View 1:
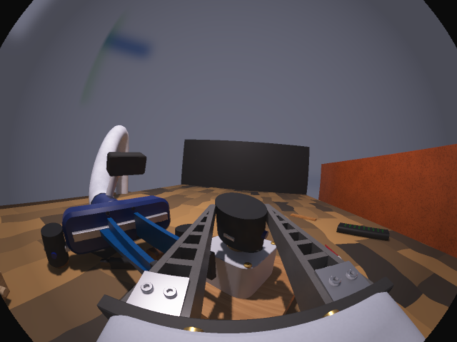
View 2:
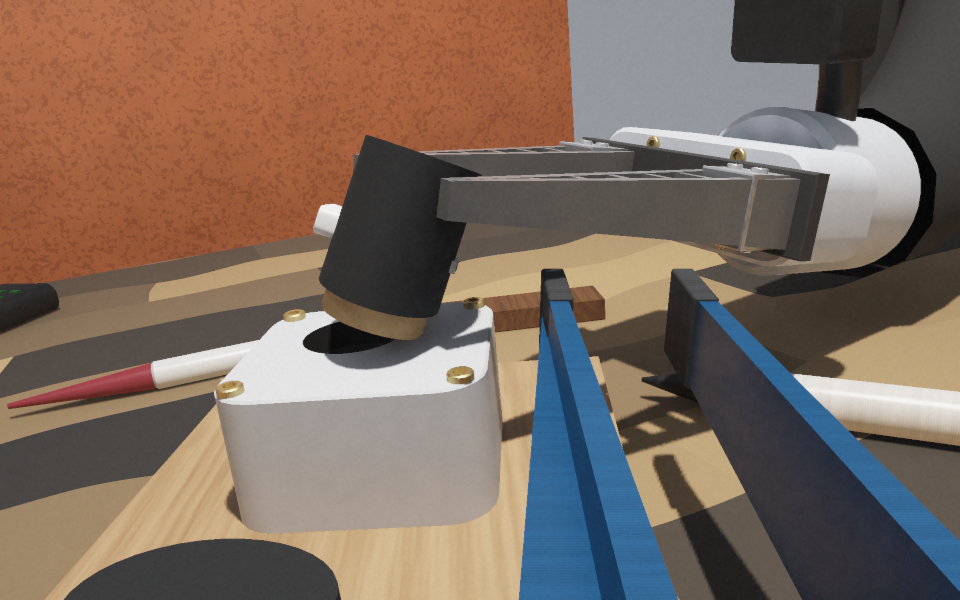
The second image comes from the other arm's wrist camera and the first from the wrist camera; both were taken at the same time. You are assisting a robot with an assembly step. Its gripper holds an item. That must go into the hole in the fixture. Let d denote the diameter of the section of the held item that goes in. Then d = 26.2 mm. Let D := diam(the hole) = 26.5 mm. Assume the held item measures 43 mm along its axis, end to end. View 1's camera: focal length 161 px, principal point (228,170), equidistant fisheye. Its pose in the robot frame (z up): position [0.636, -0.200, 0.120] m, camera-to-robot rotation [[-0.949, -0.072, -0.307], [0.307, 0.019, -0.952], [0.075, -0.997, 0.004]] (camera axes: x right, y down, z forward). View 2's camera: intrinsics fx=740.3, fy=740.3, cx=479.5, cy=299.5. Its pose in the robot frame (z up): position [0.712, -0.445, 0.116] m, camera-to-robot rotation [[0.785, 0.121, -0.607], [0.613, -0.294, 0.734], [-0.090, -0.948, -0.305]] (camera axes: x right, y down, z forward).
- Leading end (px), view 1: (239,241)
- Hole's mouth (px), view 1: (249,246)
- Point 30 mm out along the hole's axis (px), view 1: (252,216)
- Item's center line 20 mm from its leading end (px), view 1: (239,226)
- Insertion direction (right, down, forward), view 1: [-0.07, 1.00, 0.00]
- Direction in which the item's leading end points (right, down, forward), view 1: [0.04, 0.91, 0.41]
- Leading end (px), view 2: (371,321)
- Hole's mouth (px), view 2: (353,334)
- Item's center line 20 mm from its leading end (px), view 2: (395,246)
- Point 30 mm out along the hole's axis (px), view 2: (336,222)
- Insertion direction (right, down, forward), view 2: [0.09, 0.95, 0.30]
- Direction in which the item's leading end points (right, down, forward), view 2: [-0.32, 0.94, 0.15]
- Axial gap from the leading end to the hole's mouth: 0.57 cm
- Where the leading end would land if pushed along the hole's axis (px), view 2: (374,342)
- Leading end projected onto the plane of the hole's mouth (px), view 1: (239,246)
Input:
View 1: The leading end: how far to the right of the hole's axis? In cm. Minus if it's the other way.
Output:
-0.91
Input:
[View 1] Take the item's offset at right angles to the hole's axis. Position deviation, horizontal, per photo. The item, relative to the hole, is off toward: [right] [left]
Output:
Left
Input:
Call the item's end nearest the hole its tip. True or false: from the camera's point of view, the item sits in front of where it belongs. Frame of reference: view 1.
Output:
True
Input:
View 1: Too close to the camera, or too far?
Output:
Too close.
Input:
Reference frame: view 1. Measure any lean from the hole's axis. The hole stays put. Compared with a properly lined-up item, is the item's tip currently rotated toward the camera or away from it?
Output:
The tip is rotated 25° away from the camera.
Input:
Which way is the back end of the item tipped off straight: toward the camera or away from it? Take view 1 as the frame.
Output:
The back end is tipped toward the camera.
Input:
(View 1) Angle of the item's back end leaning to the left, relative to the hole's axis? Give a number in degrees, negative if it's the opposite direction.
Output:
3
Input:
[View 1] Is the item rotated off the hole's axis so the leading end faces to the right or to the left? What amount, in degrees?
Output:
3 degrees right
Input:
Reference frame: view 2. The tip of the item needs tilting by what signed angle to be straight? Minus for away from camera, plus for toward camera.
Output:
-4°
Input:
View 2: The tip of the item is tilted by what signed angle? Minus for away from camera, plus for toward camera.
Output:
+4°
